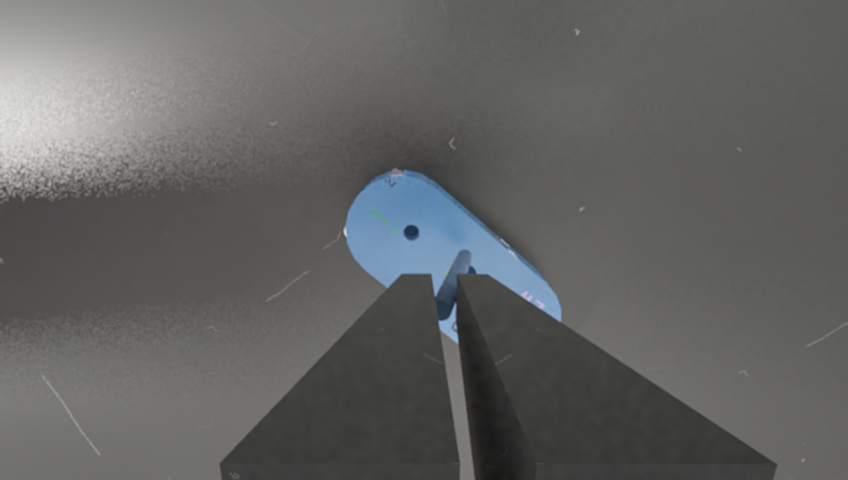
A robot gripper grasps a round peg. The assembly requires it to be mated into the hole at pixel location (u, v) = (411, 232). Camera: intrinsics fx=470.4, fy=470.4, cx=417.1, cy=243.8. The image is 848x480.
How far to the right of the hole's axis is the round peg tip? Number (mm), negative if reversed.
14.7

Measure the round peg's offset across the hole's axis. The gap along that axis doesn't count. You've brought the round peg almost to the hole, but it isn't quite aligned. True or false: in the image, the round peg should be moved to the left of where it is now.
True

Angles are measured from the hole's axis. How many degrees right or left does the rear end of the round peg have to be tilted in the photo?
12° right.

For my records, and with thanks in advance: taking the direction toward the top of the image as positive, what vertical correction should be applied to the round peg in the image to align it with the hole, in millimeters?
+4.4 mm

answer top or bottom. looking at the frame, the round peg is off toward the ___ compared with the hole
bottom

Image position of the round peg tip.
(464, 256)

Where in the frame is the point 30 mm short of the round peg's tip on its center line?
(448, 293)

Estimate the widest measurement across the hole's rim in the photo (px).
16 px

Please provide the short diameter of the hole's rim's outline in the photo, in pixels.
15 px

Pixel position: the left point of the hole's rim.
(403, 232)

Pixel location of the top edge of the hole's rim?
(411, 225)

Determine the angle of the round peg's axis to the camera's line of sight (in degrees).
16°

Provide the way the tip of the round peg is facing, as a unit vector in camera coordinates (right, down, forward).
[0.21, -0.23, 0.95]

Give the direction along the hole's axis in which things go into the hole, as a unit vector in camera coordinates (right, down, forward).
[0.01, -0.26, 0.97]

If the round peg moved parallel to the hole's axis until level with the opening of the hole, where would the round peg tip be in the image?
(461, 247)
